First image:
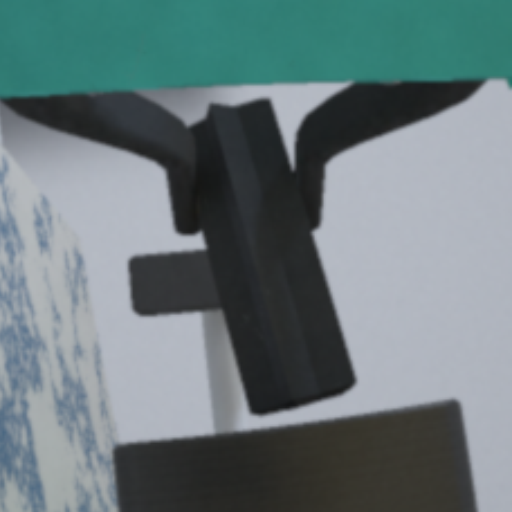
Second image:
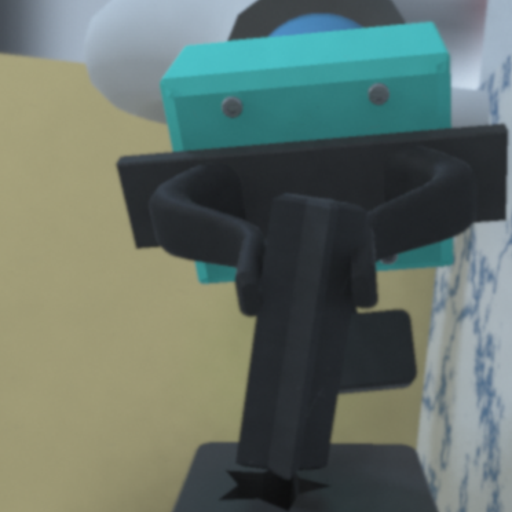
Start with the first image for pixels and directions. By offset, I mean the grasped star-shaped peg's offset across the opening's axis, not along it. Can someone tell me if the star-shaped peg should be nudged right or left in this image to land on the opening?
It should be nudged right.
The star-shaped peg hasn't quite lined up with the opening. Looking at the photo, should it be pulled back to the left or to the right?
It should be pulled back to the right.
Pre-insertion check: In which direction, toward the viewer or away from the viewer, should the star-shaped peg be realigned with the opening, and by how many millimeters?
Away from the viewer, 2 mm
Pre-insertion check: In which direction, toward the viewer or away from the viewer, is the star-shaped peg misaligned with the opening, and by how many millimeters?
Toward the viewer, 2 mm
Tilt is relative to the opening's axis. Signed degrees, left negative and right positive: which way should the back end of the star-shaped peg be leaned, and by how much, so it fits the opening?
+7.5°
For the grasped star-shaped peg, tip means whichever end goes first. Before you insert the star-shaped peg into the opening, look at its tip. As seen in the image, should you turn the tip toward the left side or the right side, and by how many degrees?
The left side, 7.5 degrees
